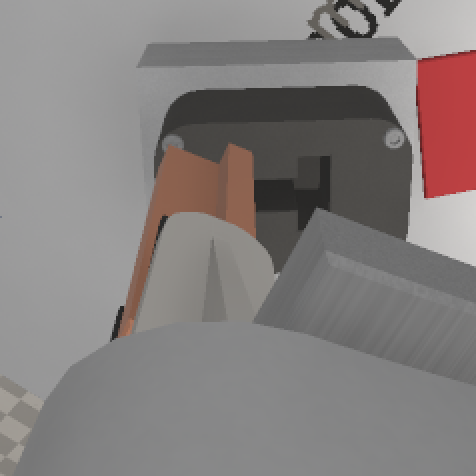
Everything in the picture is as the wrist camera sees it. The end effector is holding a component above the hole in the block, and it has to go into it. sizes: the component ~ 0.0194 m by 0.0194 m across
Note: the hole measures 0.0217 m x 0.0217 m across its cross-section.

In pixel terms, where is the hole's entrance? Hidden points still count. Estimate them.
(289, 195)

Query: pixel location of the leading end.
(200, 169)

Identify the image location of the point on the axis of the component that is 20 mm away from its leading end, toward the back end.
(196, 206)

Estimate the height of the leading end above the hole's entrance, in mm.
10.1 mm

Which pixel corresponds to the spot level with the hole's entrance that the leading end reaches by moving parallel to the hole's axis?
(202, 154)

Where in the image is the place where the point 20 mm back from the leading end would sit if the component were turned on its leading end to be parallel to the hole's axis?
(196, 206)

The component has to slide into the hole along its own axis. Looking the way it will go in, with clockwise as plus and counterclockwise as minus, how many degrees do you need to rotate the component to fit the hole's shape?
-25°

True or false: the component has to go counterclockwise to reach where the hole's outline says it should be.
True.

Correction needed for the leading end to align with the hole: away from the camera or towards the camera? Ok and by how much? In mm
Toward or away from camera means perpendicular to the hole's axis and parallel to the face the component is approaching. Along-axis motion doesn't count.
Away, 12.5 mm
